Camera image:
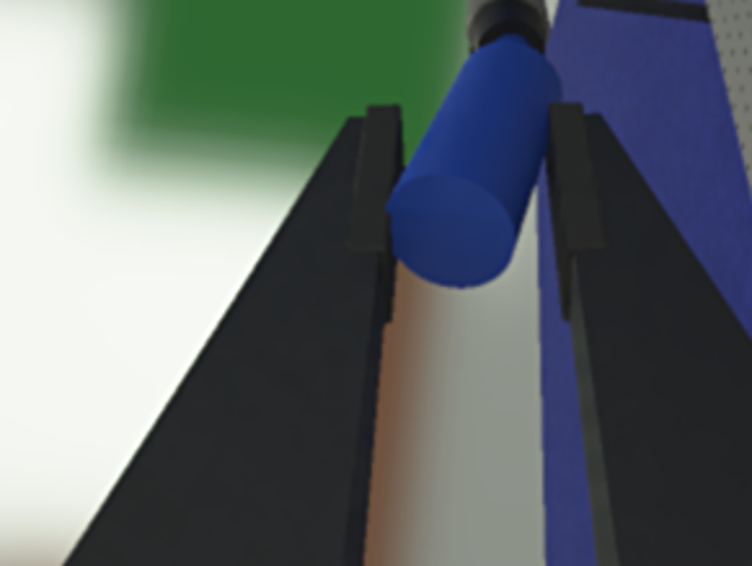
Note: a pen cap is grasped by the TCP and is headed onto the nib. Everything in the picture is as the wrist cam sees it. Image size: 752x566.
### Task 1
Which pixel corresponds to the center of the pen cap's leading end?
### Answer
(510, 89)
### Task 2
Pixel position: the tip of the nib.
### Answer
(512, 66)
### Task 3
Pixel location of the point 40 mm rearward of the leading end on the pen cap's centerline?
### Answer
(453, 221)
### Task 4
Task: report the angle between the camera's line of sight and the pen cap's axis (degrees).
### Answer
30°
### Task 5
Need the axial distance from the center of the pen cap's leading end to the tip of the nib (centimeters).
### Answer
1.19 cm
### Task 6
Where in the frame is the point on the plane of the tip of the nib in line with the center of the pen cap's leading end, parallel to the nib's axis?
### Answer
(507, 59)
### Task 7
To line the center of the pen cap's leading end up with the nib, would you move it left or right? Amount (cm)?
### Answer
right, 0.08 cm
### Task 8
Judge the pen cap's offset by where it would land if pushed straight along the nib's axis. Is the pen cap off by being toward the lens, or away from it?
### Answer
Toward the lens, 1.5 mm.
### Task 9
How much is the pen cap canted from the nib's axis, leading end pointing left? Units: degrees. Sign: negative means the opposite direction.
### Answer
-14
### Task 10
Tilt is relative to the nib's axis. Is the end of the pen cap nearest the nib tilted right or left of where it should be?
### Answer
right
